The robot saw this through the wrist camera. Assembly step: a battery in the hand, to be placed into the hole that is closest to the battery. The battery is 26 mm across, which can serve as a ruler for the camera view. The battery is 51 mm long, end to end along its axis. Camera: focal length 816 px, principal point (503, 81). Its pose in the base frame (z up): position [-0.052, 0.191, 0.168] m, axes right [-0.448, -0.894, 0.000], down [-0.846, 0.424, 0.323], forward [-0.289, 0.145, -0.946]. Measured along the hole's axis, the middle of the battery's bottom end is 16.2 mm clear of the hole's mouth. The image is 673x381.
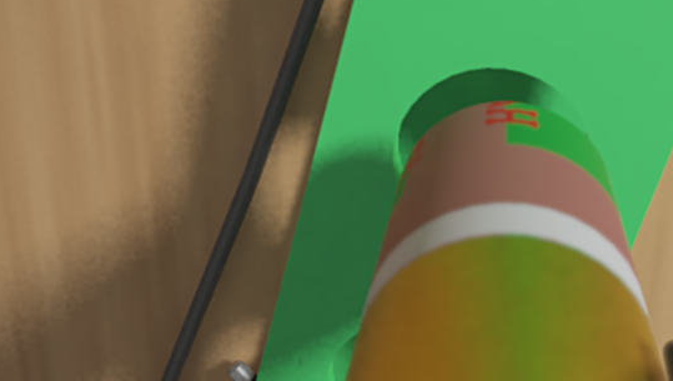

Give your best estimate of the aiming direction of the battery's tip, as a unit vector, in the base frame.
[0.00, 0.00, -1.00]
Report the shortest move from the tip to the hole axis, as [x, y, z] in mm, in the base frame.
[-1.2, 2.6, 0.0]
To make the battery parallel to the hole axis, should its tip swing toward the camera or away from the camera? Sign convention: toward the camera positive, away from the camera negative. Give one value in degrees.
0
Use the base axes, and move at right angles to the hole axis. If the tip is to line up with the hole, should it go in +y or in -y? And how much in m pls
+y, 0.003 m
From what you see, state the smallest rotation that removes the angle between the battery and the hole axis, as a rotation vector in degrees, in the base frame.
[0, 0, 0]
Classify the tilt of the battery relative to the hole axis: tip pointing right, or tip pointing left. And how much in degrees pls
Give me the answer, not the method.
0°
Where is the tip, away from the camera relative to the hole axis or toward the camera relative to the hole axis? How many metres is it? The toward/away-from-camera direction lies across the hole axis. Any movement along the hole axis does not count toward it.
toward, 0.002 m
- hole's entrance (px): (492, 161)
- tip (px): (504, 200)
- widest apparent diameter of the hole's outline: 197 px
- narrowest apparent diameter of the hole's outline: 180 px
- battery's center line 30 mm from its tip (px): (505, 358)
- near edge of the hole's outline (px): (493, 67)
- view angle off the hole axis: 25°
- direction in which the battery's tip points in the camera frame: [0.00, -0.32, 0.95]
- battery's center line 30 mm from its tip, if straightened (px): (505, 358)
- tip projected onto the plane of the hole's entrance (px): (504, 147)
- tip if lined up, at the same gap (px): (490, 216)
